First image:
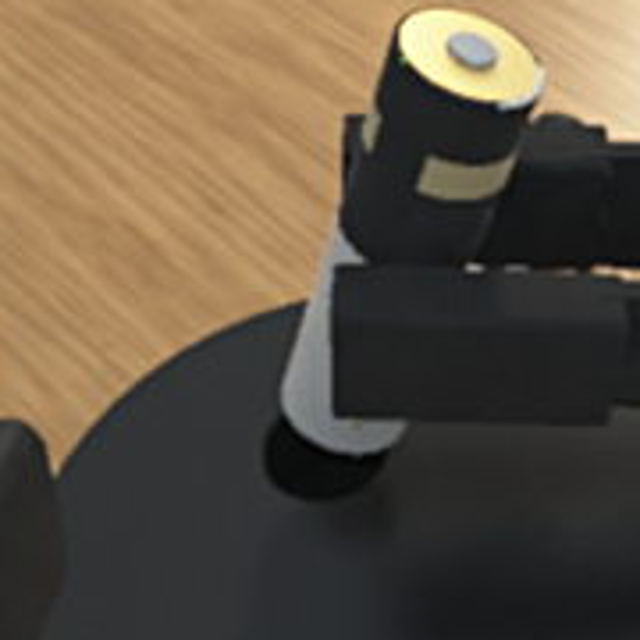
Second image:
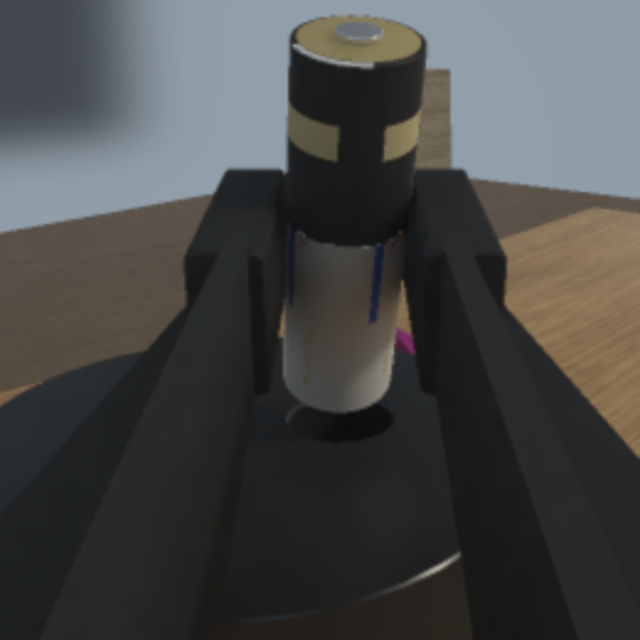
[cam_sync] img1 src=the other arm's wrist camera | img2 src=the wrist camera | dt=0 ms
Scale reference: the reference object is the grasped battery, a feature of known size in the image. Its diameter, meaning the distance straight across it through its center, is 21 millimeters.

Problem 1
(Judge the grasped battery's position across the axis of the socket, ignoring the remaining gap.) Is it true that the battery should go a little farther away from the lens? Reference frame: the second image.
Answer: Yes
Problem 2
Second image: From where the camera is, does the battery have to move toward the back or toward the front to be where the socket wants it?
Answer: back
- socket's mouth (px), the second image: [341, 417]
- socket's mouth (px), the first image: [324, 447]
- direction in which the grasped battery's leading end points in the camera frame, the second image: [-0.05, 0.87, 0.50]
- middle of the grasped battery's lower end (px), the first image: [344, 405]
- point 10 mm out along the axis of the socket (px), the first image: [315, 411]
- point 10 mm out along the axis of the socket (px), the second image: [339, 373]
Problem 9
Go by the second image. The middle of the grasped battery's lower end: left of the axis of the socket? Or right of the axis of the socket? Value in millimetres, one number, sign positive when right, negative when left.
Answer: -0.5
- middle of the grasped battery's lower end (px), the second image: [336, 374]
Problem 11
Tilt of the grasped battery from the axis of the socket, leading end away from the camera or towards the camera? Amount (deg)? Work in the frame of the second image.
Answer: away, 21.5 deg
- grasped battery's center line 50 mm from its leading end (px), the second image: [351, 152]
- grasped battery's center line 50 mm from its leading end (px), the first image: [428, 171]
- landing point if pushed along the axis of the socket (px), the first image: [354, 448]
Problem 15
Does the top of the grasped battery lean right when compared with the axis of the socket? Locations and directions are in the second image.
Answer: yes
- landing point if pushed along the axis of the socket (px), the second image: [338, 428]
